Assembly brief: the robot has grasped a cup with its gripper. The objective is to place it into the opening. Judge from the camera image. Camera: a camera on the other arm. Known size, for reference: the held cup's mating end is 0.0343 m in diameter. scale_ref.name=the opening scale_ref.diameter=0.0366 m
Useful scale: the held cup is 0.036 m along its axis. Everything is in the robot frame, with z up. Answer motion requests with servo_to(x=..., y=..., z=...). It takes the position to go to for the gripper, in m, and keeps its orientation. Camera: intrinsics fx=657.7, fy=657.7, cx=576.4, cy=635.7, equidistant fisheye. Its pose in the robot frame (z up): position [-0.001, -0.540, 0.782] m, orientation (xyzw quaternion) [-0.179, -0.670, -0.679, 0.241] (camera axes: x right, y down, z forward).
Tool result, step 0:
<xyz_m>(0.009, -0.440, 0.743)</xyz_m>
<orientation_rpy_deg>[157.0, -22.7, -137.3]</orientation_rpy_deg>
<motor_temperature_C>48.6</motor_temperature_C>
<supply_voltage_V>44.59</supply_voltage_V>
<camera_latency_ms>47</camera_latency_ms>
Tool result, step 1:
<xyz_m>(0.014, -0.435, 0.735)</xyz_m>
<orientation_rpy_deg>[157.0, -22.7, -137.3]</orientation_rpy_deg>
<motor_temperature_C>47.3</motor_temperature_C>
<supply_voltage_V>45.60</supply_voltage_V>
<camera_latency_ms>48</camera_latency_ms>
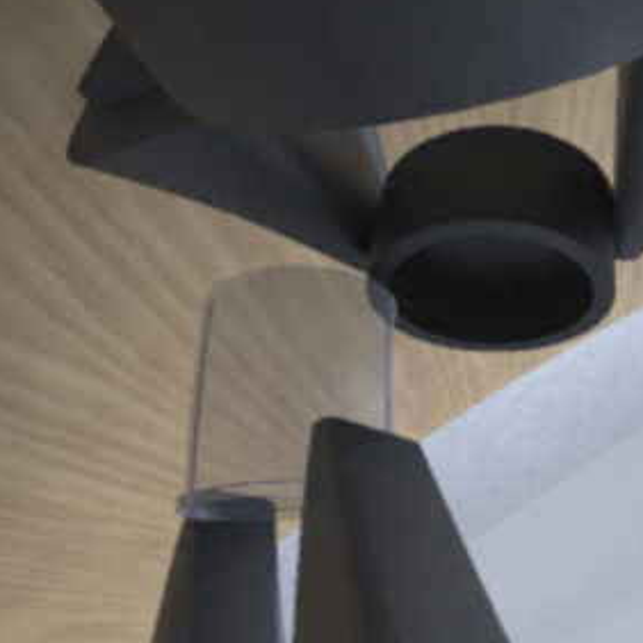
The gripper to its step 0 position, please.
servo_to(x=0.009, y=-0.440, z=0.743)

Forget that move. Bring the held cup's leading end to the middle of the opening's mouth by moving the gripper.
servo_to(x=-0.015, y=-0.431, z=0.752)

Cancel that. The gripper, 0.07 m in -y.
servo_to(x=0.014, y=-0.505, z=0.735)
